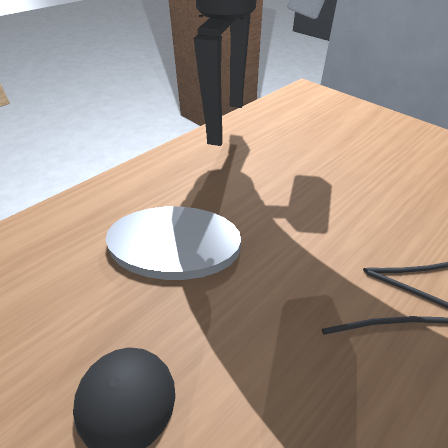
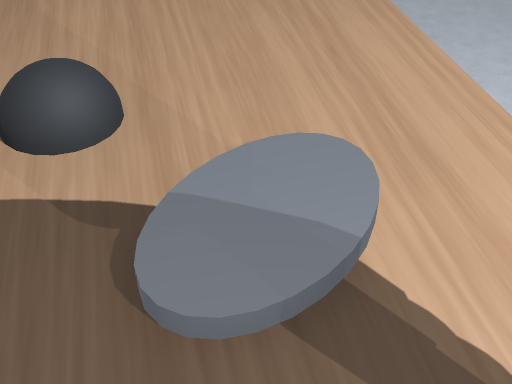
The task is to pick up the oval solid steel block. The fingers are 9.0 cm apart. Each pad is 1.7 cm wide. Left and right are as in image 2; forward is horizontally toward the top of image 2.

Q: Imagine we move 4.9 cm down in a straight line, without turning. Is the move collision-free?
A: No
